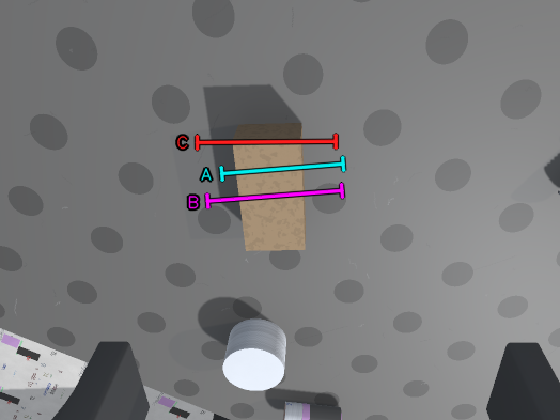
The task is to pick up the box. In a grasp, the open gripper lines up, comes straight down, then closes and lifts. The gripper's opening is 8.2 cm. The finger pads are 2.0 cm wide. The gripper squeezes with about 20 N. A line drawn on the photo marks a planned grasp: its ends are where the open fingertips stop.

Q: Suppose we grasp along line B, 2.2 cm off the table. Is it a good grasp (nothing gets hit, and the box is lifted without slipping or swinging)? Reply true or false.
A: true
